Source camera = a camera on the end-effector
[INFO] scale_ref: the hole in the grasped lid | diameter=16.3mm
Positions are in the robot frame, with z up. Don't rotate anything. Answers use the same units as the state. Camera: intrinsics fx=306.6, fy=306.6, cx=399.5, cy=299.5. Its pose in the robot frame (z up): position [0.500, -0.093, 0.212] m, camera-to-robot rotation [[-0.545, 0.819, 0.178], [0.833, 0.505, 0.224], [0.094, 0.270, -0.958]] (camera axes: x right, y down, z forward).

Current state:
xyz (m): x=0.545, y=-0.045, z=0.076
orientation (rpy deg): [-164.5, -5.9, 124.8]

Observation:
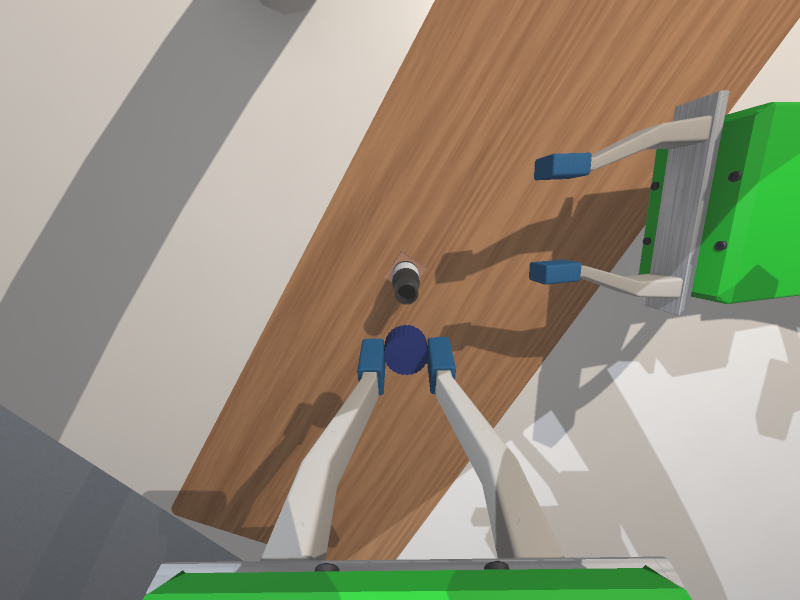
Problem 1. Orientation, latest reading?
[-164.5, -5.9, 124.8]
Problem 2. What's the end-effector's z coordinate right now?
0.076
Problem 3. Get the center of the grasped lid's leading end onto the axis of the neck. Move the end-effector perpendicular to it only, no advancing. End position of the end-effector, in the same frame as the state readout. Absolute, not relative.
x=0.541, y=-0.046, z=0.077
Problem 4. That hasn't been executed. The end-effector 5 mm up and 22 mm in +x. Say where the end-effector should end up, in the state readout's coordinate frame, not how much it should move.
x=0.567, y=-0.045, z=0.081
